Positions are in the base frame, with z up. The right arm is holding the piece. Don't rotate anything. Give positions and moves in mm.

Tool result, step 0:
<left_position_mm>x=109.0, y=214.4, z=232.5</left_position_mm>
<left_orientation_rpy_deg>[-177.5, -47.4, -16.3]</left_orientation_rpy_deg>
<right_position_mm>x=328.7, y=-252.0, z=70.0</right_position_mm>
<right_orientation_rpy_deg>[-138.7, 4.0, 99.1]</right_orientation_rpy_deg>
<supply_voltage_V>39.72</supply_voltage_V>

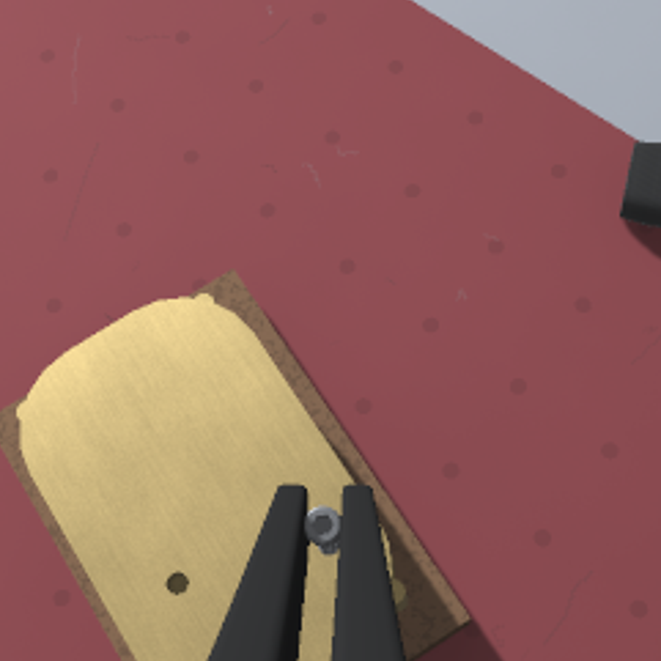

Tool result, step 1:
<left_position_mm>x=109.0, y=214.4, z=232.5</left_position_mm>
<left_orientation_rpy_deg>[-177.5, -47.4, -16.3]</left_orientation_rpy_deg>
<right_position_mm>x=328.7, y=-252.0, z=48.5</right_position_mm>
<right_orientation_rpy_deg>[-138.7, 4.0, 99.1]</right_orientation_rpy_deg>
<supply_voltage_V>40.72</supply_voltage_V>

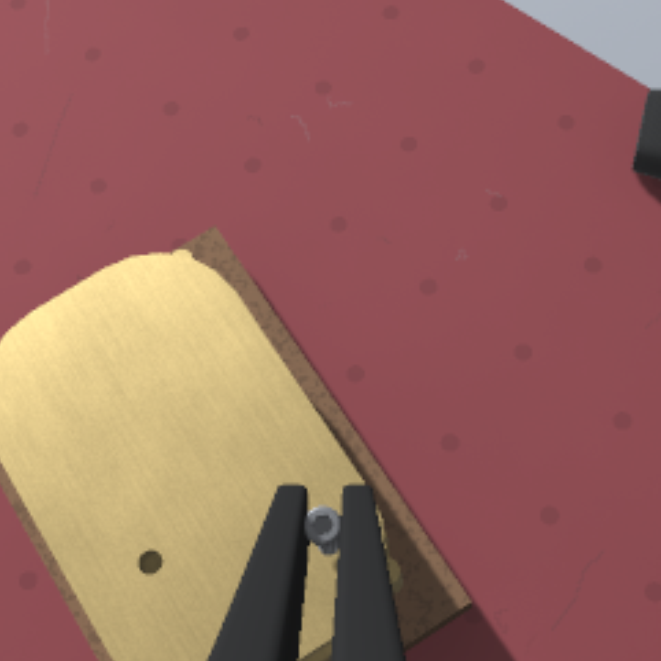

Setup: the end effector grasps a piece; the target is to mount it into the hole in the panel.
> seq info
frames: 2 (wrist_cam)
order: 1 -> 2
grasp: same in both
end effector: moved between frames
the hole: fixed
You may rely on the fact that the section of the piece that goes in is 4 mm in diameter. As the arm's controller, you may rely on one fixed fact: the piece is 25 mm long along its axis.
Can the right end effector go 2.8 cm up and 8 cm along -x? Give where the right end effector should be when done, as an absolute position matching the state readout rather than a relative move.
x=248.7, y=-252.0, z=76.5
